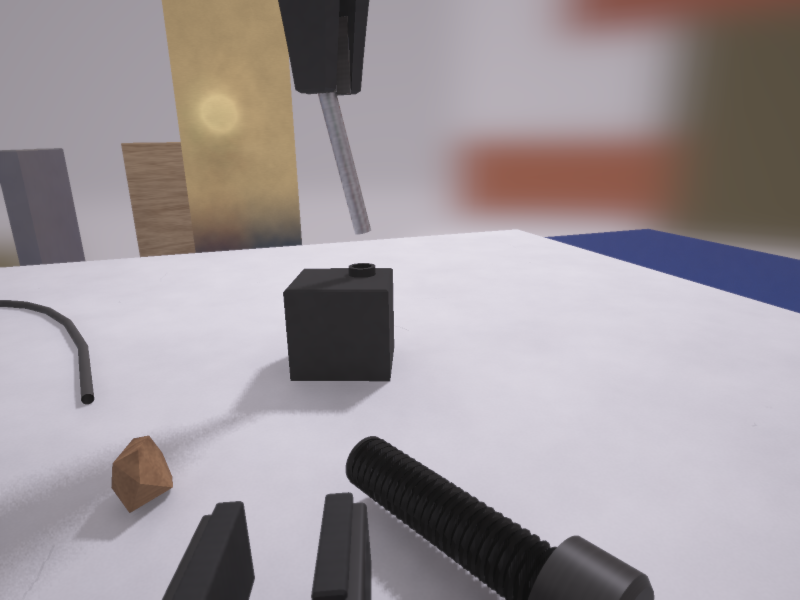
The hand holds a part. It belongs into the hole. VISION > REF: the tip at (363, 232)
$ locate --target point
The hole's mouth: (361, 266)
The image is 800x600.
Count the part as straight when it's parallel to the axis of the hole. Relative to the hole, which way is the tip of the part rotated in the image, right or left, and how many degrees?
Right, 13 degrees

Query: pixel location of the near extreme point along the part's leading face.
(363, 233)

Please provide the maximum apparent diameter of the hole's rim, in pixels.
20 px

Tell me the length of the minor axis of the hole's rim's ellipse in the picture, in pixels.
5 px

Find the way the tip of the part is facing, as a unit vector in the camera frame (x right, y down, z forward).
[0.23, 0.92, 0.30]

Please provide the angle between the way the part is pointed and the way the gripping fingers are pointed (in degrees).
13 degrees

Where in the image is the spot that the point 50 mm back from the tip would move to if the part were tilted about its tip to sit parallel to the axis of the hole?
(359, 120)

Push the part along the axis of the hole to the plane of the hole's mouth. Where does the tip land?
(364, 264)

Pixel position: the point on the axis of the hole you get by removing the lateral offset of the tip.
(360, 233)
